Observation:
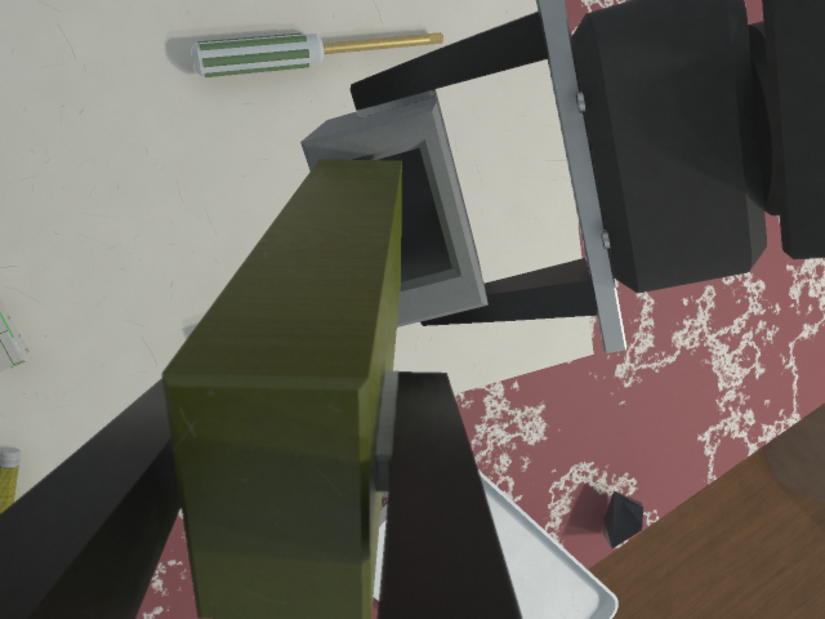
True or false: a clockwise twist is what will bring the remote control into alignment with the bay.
False
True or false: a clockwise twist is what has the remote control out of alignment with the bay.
True
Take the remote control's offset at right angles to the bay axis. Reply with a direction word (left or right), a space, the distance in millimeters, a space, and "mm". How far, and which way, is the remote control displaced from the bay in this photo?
left 8.3 mm
